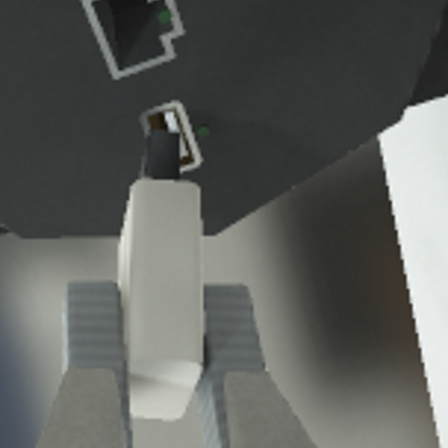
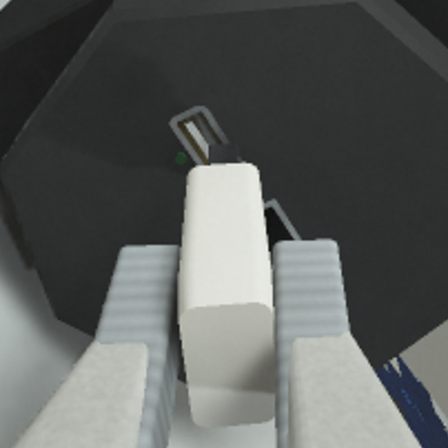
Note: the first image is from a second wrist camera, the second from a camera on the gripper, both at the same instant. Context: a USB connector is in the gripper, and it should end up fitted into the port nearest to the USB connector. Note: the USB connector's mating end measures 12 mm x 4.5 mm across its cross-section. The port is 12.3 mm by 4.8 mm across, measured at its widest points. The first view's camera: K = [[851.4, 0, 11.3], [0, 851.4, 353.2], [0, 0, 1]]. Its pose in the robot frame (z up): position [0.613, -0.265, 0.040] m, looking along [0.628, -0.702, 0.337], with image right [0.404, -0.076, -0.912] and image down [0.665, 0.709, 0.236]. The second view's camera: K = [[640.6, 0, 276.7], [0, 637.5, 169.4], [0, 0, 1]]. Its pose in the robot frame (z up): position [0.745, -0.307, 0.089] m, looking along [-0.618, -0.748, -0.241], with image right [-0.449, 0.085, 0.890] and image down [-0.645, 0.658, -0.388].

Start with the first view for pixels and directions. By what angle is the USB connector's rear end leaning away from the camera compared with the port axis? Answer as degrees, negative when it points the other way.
5
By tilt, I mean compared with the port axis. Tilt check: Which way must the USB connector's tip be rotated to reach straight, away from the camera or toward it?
The tip must be rotated 5° away from the camera.
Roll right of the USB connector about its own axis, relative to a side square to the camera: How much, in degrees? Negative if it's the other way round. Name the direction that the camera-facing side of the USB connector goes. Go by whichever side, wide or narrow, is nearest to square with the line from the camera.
9
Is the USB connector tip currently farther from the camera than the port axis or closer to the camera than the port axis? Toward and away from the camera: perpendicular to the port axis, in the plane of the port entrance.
Closer
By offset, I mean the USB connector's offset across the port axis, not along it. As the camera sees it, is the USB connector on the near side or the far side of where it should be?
the near side
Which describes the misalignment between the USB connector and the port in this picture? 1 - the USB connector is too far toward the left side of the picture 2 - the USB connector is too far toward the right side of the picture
1
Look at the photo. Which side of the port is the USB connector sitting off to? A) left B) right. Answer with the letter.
A
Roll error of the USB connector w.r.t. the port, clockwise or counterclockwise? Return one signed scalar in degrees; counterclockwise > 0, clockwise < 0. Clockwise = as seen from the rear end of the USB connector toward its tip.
-25
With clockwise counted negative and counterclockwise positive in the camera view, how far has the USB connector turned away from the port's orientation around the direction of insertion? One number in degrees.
-25°
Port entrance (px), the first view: (171, 140)
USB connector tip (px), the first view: (157, 157)
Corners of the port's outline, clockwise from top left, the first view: (146, 116), (175, 106), (195, 162), (167, 171)
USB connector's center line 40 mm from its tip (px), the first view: (157, 381)
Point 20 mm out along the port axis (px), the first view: (184, 228)
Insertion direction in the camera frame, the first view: [0.01, -0.80, 0.60]
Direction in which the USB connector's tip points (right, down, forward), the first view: [0.09, -0.86, 0.50]
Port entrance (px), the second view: (208, 145)
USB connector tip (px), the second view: (225, 178)
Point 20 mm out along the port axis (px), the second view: (196, 220)
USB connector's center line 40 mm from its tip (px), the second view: (230, 359)
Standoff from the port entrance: 7 mm
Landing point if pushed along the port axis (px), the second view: (227, 155)
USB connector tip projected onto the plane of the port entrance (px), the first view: (154, 129)
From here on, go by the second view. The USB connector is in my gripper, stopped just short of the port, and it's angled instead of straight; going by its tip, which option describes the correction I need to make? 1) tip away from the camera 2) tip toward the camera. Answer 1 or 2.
2
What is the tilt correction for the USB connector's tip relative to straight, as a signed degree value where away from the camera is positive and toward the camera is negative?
-7°
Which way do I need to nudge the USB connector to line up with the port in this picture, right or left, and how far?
Left, 3 mm
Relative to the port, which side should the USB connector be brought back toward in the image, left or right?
Left
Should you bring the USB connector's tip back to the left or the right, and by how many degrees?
The right, 3°
